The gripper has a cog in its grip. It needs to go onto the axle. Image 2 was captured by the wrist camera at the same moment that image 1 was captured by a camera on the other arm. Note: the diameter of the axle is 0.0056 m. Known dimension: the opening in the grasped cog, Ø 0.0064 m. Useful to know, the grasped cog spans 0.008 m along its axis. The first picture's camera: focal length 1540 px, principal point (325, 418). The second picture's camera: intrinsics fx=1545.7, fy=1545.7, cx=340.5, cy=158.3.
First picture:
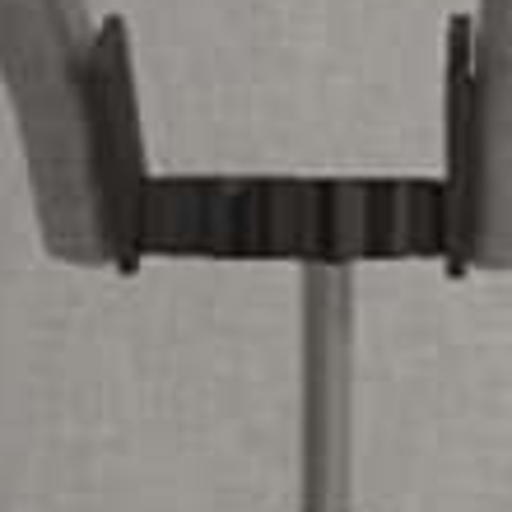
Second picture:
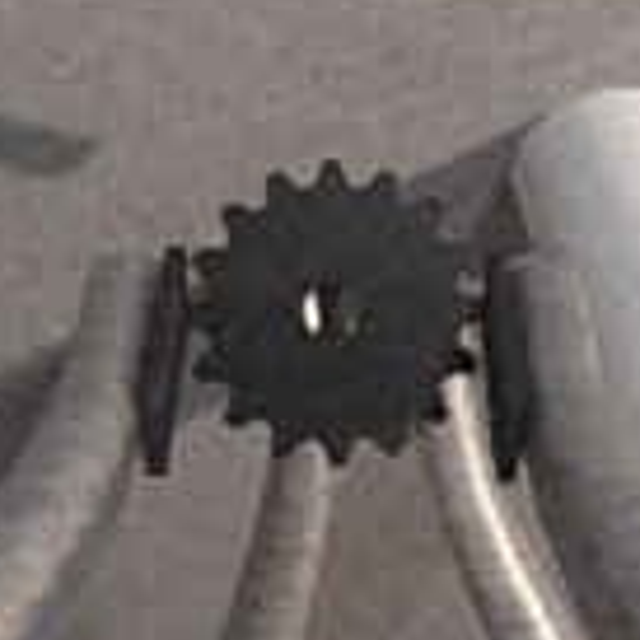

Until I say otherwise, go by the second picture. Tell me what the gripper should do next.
Move the cog 3.5 mm right and 0.7 mm up in the image. Then guide it straight on.
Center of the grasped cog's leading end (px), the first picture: (292, 255)
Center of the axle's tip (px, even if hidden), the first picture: (327, 260)
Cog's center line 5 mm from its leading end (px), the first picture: (293, 205)
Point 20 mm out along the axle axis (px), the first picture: (328, 58)
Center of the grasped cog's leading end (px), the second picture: (334, 307)
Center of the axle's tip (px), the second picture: (367, 300)
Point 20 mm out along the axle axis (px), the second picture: (371, 319)
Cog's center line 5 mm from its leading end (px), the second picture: (334, 311)
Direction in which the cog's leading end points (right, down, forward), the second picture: [0.00, 0.02, 1.00]
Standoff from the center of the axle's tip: 0.5 mm
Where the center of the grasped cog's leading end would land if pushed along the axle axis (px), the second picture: (334, 307)
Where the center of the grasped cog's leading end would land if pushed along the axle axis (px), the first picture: (292, 260)
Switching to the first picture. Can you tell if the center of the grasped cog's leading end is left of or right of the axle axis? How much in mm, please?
Left, 3.5 mm
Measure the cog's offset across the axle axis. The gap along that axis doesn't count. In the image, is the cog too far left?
Yes
